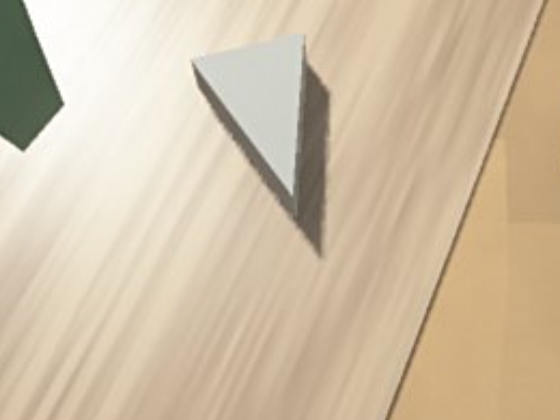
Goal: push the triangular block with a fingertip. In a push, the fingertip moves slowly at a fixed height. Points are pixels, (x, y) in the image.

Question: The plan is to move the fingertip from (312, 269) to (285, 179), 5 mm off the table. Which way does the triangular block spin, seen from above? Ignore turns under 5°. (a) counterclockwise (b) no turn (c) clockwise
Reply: b
